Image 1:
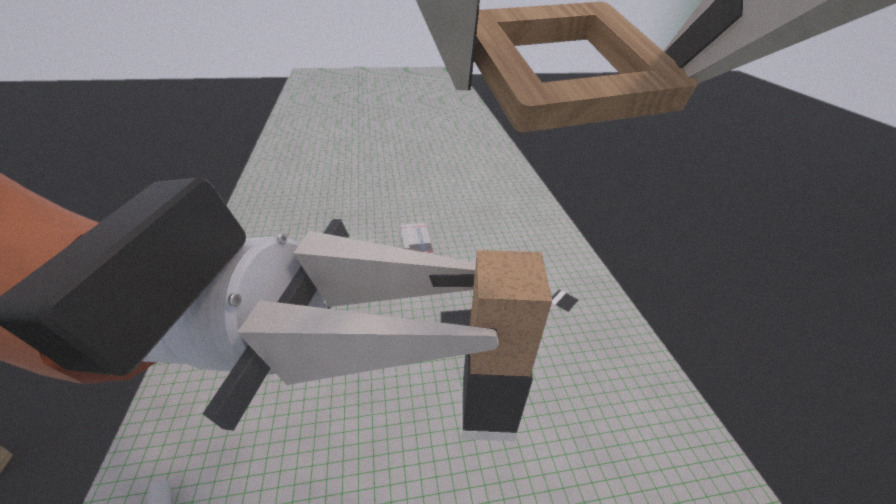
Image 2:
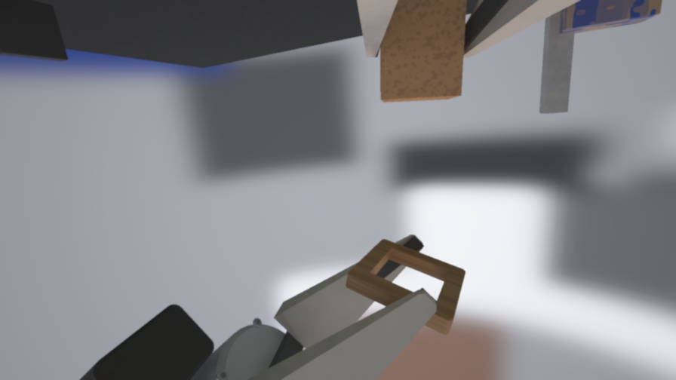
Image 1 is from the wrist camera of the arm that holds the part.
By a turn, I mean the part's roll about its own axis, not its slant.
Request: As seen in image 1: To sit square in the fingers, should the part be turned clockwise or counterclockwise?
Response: Clockwise
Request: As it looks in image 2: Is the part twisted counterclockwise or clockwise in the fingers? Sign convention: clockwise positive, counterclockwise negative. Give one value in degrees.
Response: 18
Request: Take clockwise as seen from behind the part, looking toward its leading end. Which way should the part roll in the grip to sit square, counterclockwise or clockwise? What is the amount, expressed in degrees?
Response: Clockwise, 18°
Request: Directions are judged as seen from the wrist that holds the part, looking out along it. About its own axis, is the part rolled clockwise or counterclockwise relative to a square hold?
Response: Counterclockwise
